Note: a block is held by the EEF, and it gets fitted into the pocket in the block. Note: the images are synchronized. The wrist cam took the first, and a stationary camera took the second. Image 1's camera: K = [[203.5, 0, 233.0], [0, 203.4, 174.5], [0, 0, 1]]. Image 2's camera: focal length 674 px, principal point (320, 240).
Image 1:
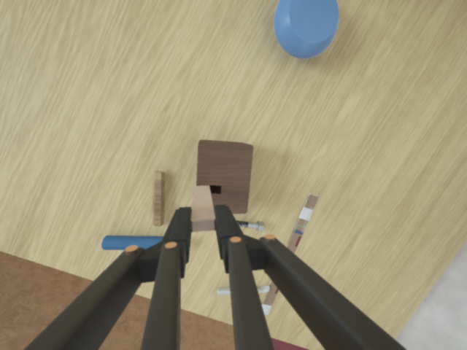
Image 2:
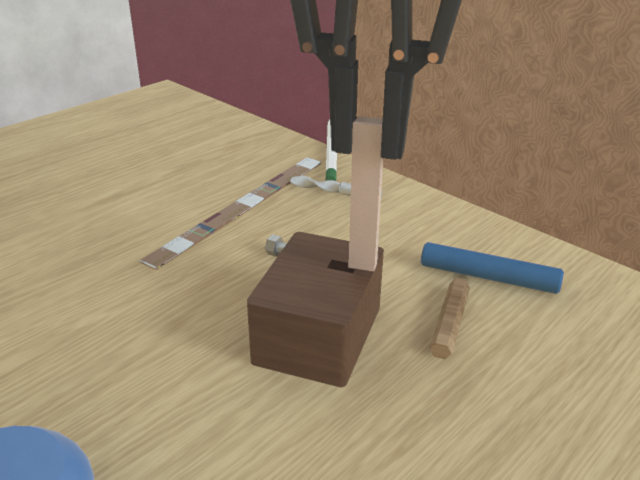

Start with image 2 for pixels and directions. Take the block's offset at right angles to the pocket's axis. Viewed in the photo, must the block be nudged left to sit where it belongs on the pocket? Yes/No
Yes
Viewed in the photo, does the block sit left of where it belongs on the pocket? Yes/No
No
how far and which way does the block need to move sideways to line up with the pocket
11.4 mm left
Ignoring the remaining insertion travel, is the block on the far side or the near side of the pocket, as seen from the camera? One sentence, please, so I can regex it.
It is on the near side.
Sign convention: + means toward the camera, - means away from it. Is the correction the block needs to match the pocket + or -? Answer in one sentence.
The correction is -.
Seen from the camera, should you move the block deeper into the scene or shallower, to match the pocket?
Deeper
